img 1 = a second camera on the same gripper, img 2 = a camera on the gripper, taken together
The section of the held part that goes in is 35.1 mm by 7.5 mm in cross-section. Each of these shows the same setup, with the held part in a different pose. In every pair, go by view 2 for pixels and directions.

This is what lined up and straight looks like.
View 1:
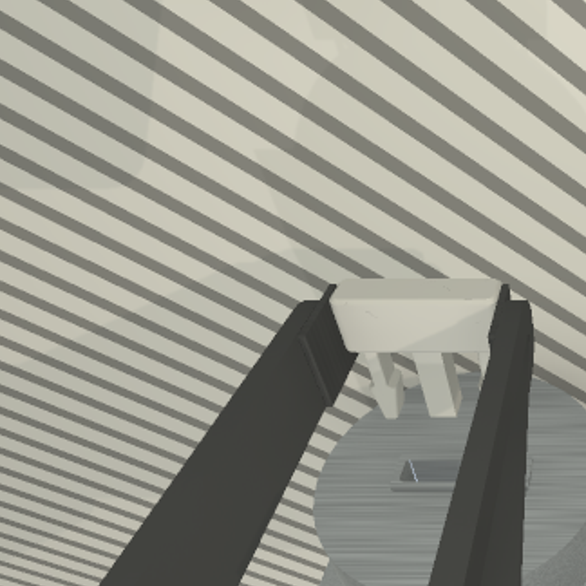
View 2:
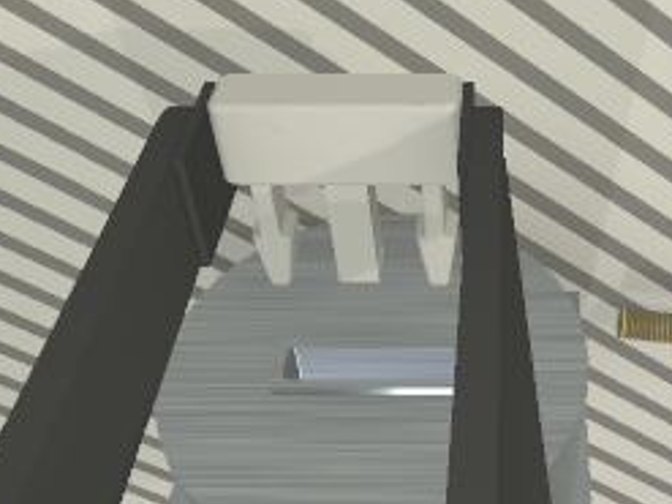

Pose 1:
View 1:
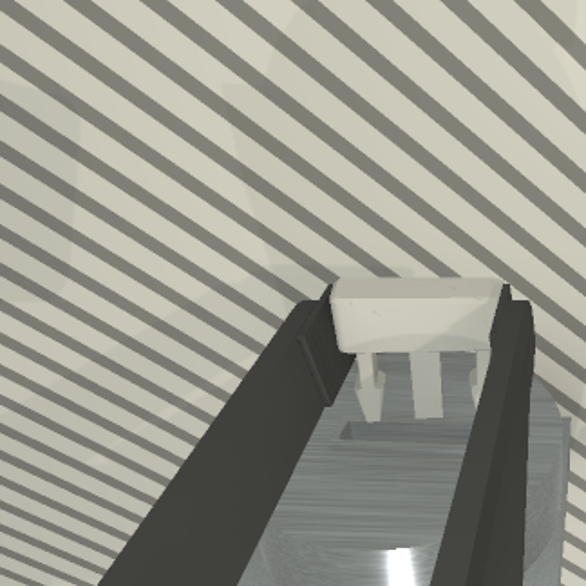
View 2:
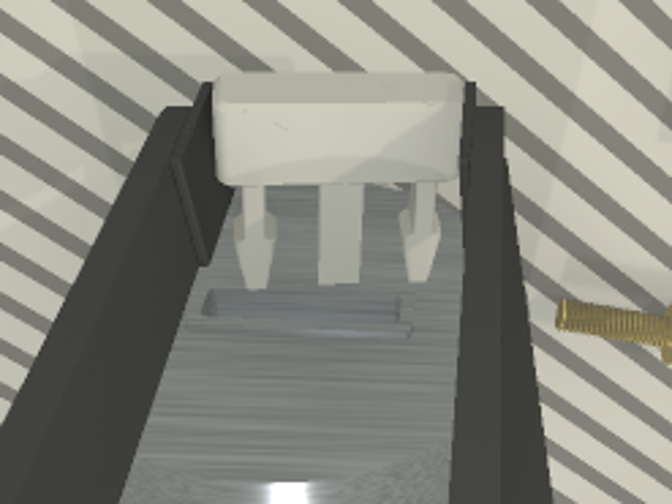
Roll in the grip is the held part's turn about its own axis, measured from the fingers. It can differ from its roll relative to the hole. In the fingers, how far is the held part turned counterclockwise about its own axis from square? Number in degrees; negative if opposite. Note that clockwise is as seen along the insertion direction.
11

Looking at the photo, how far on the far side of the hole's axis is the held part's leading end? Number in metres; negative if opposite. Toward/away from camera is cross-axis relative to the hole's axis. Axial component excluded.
-0.0014

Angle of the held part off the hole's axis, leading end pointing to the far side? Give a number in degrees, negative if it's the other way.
7

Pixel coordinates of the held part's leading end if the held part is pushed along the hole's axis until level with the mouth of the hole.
[338, 308]

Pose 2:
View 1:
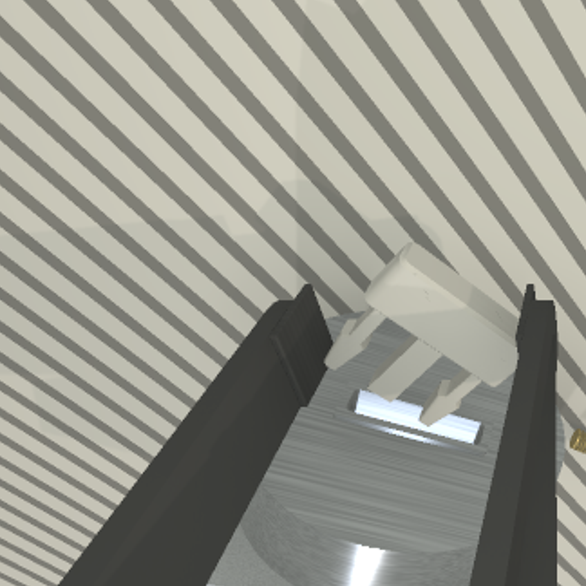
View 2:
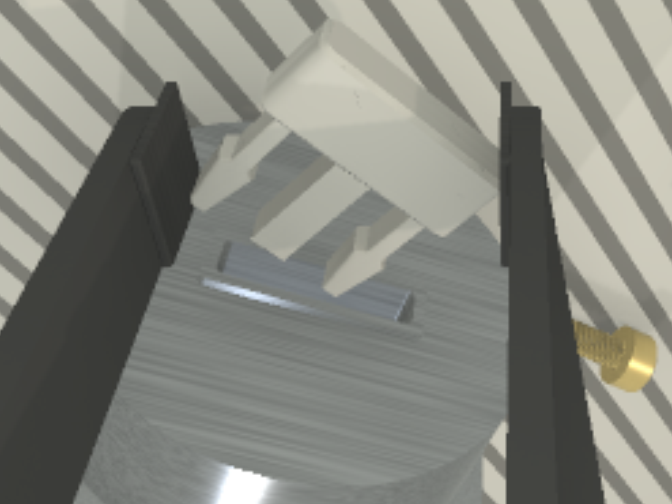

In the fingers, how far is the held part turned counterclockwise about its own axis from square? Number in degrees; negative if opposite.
1

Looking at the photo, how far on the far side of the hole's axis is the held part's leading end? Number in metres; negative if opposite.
0.0001

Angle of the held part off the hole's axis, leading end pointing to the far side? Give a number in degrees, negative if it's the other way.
-3

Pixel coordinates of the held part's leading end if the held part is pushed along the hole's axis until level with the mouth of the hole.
[260, 261]

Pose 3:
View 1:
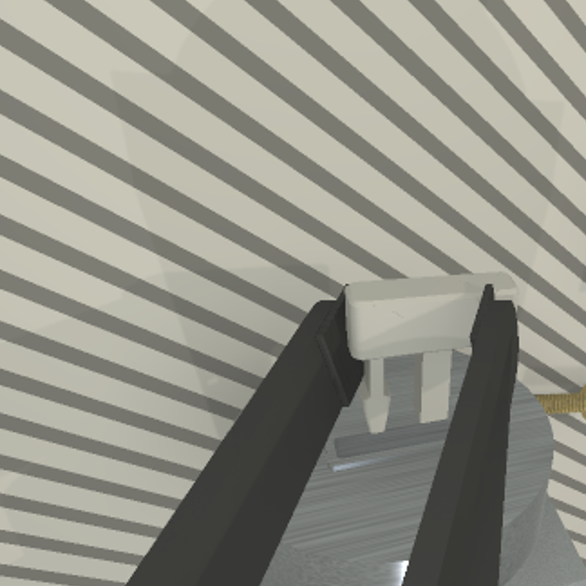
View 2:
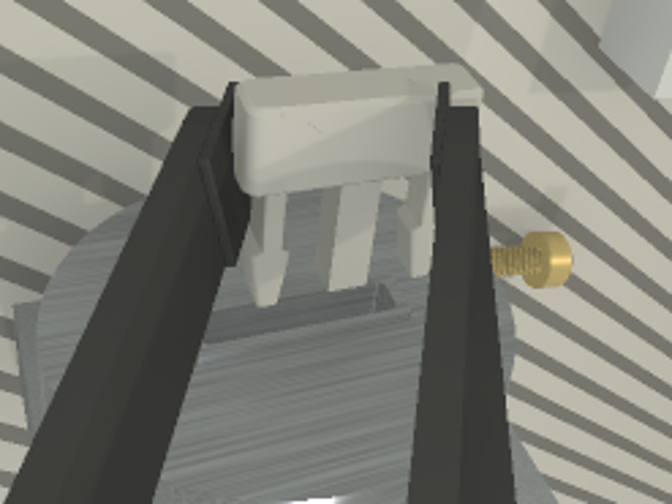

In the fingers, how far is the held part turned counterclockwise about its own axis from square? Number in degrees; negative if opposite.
29

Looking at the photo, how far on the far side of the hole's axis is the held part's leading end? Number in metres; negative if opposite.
-0.0011

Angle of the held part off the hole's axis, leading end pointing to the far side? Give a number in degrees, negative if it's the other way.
0

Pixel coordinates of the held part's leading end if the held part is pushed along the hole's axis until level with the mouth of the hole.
[333, 318]

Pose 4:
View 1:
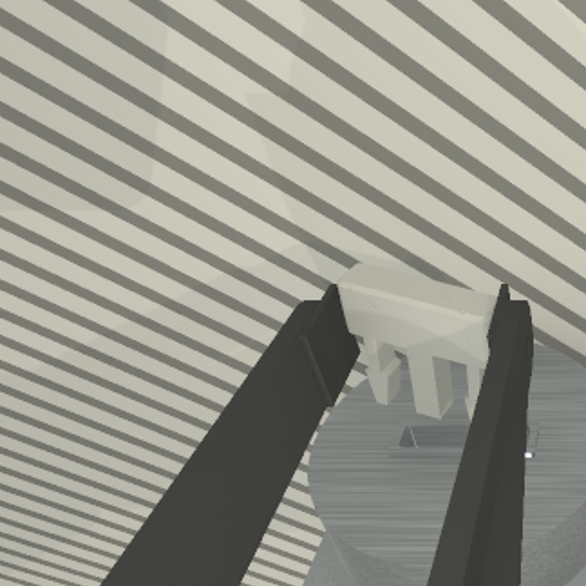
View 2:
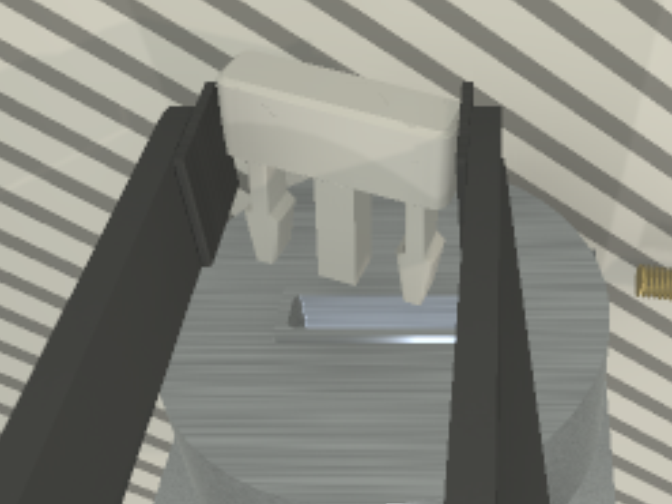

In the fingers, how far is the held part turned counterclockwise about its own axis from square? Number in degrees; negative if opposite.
-16

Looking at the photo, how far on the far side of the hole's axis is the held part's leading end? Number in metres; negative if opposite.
0.0018

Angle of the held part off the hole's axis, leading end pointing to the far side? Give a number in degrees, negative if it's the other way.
1

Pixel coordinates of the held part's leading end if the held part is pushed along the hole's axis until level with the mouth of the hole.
[351, 309]

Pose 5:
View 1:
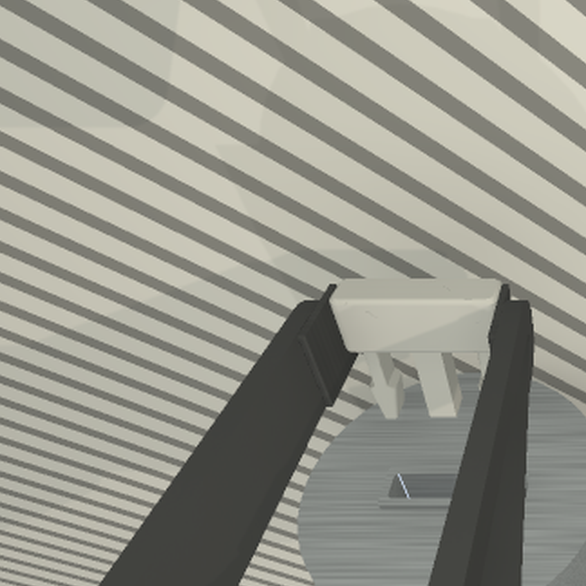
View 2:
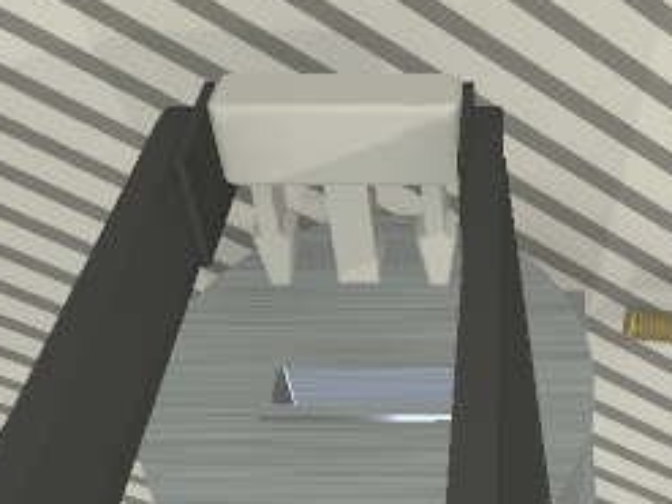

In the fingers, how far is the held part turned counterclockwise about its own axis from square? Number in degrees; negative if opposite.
0

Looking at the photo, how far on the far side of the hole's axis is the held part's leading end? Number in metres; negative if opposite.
0.0107

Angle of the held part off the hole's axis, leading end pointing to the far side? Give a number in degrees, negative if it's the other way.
-4

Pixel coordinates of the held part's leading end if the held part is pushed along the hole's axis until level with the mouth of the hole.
[374, 337]
